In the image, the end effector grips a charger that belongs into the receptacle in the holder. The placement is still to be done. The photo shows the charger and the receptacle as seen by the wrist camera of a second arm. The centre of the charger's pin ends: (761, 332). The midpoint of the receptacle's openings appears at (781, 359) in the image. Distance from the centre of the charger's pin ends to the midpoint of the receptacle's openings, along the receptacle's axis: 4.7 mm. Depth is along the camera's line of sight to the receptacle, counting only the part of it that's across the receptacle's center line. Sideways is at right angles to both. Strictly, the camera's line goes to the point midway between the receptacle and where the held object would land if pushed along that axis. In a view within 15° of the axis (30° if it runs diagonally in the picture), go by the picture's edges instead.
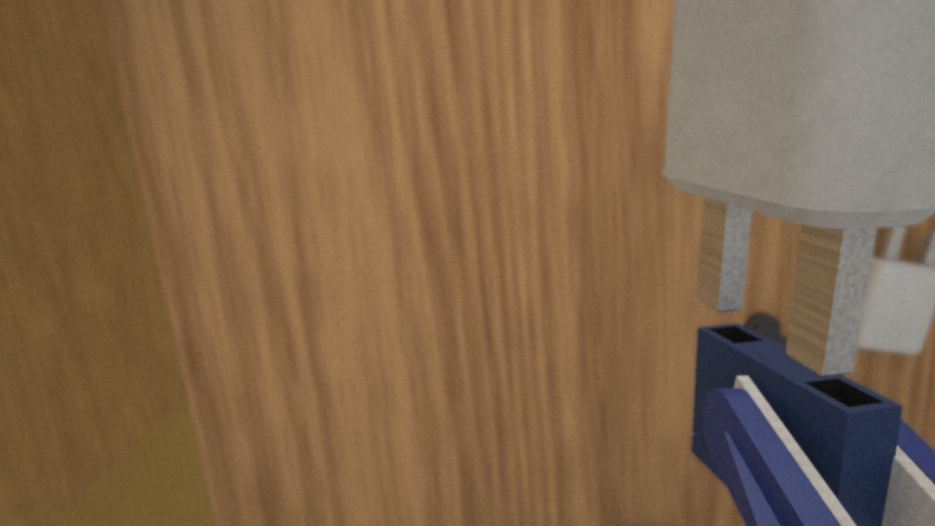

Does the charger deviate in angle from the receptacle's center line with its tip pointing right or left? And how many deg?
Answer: left, 2 deg

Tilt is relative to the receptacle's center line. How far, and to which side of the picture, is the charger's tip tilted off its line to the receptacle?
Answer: 2° to the left

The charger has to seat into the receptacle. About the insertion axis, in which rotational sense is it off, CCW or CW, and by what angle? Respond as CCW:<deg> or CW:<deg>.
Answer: CW:2

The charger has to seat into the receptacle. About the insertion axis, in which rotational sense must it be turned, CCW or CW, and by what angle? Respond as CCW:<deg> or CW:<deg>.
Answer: CCW:2

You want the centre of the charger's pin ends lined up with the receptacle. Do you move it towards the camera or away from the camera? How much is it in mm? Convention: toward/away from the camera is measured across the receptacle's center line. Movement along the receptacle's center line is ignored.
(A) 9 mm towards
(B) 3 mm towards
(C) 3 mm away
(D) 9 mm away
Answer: C

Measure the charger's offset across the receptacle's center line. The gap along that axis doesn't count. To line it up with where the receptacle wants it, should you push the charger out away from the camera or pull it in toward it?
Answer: Push out

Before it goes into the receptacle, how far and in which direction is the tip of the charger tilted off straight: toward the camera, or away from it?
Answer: 2° away from the camera

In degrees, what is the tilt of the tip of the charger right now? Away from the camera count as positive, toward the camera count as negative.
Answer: +2°
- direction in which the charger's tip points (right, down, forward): [0.03, 0.96, 0.28]
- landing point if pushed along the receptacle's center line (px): (758, 363)
